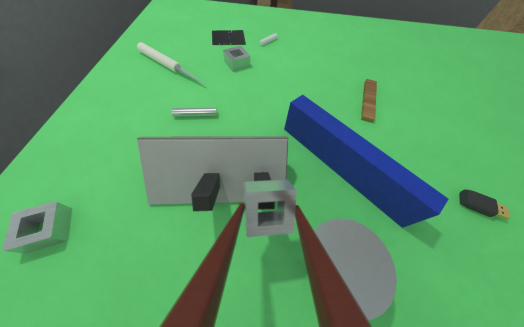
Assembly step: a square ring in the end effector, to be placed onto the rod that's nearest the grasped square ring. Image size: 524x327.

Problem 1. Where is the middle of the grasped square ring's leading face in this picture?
[266, 201]
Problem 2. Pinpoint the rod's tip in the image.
[265, 201]
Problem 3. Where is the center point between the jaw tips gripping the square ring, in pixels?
[269, 206]
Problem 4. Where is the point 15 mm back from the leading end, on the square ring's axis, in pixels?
[271, 213]
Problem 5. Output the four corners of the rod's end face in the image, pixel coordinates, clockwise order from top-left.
[258, 195], [273, 195], [272, 208], [258, 208]
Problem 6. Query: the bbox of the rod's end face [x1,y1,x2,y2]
[258, 195, 273, 208]
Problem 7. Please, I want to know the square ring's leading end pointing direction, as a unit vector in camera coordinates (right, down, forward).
[-0.16, -0.28, 0.95]
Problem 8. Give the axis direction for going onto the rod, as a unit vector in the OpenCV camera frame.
[-0.07, -0.28, 0.96]
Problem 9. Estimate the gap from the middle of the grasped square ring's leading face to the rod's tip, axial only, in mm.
1.4 mm
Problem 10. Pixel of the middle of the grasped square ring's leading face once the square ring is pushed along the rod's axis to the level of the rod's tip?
[266, 200]
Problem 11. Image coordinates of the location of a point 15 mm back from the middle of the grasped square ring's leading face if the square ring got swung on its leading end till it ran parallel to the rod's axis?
[268, 213]
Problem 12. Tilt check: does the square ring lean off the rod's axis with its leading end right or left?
left
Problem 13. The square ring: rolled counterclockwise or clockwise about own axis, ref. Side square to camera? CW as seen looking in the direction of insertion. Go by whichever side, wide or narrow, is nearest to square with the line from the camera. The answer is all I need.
clockwise
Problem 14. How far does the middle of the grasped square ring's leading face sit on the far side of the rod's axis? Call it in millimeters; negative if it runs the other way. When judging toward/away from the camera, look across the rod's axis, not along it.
-1.2
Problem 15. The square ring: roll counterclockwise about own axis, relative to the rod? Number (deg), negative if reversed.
0.0
